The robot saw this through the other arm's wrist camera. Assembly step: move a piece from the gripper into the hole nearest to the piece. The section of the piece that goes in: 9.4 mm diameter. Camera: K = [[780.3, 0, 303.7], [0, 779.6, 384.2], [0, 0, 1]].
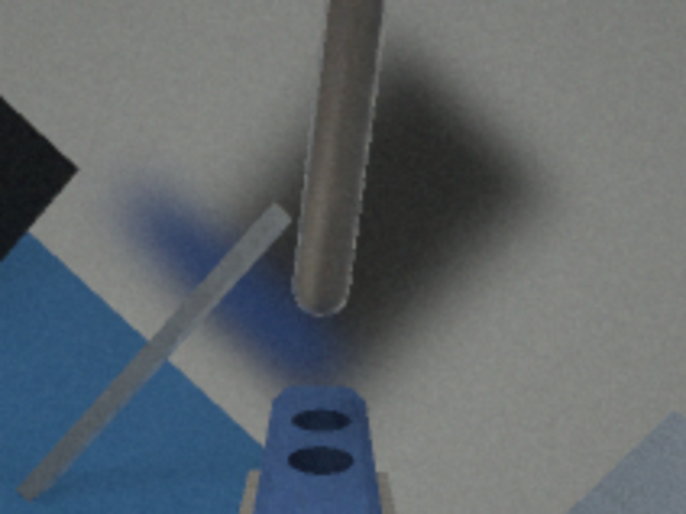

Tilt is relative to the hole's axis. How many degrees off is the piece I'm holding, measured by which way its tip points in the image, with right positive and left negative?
-6.2°

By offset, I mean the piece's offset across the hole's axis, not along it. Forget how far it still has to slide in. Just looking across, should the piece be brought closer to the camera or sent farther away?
farther away

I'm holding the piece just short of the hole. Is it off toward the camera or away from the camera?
It's off toward the camera.

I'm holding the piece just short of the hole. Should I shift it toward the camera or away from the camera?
I should shift it away from the camera.
